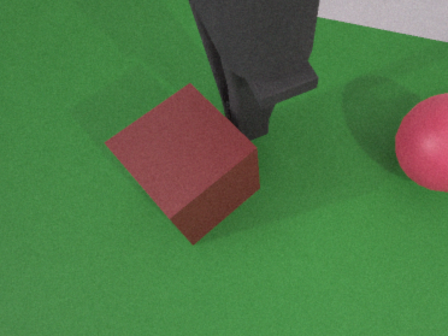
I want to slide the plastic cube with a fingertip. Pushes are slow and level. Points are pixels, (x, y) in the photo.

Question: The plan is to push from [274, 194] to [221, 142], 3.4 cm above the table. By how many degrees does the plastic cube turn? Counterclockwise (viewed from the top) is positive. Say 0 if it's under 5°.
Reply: 38
